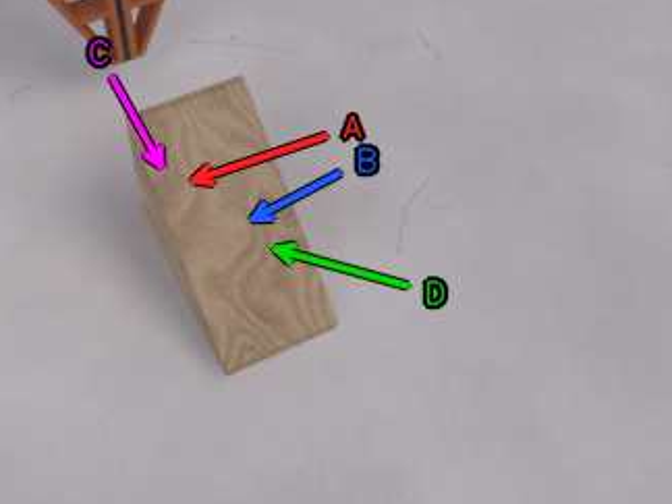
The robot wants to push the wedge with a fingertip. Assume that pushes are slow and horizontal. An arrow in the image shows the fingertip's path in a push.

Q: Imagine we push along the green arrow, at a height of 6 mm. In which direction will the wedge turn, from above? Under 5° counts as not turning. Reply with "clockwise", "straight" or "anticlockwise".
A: clockwise
